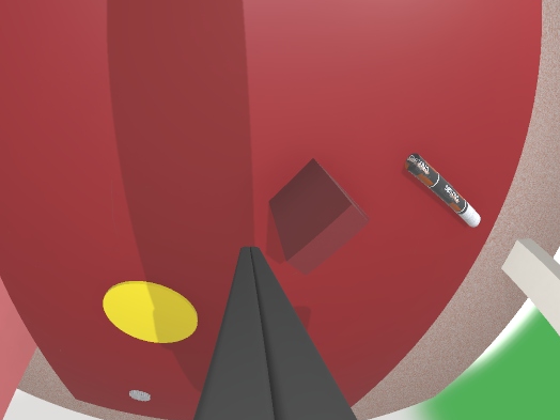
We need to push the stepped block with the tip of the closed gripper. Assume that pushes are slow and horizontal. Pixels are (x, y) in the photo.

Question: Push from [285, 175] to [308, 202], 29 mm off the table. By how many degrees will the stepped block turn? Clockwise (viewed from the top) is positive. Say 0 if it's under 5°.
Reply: 0
